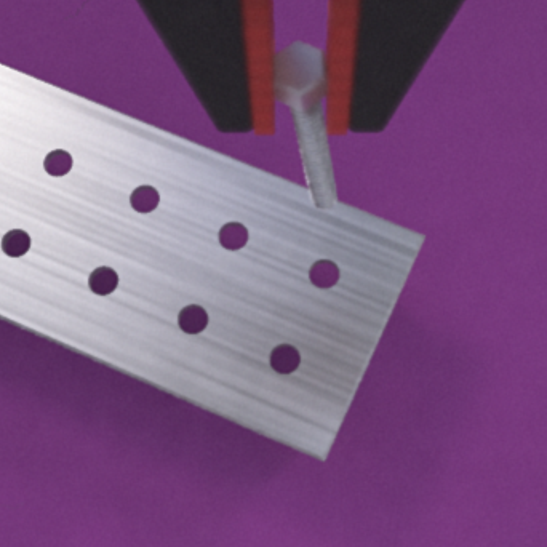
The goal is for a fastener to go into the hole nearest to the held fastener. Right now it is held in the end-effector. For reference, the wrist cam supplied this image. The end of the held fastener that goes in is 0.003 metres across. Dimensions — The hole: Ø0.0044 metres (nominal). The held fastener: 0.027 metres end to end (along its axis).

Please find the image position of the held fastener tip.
[324, 199]
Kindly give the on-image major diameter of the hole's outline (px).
32 px
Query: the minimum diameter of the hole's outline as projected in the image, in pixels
30 px
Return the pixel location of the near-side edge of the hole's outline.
[324, 288]
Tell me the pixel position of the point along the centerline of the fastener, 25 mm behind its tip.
[300, 78]
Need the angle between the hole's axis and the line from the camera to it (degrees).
20°
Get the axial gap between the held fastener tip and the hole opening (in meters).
0.0193 m
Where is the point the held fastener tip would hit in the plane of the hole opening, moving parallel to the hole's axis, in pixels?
[326, 258]
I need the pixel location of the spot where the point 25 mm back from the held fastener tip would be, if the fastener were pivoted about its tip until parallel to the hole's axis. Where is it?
[320, 77]
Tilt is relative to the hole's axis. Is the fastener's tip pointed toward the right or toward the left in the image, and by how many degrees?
Toward the right, 4°
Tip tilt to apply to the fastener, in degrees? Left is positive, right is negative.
+4°
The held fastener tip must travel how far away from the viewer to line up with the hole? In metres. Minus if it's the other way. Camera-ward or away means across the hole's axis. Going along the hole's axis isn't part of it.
-0.0022
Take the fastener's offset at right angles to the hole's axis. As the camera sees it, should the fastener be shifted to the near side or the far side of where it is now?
the near side
